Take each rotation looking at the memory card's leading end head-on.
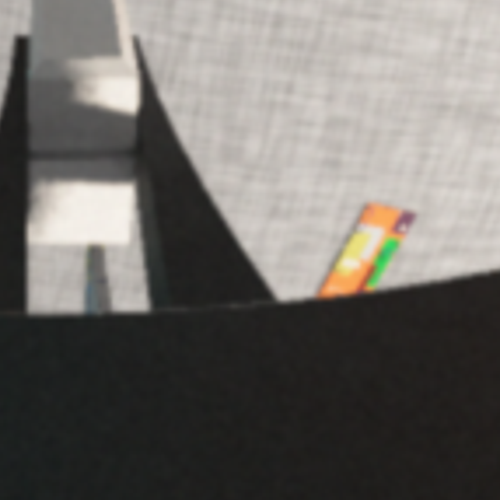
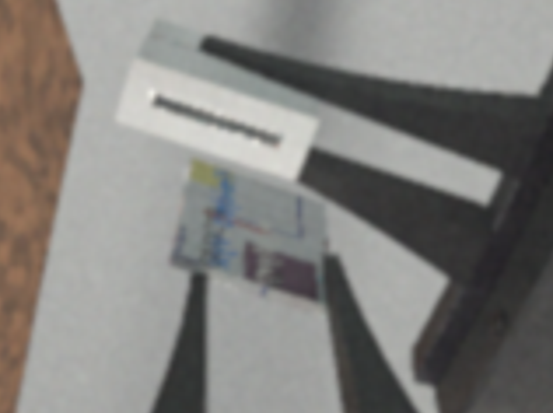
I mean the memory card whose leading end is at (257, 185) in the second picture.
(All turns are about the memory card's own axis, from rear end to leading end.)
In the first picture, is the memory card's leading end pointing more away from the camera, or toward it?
toward
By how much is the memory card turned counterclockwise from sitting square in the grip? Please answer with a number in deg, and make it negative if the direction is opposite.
21.5
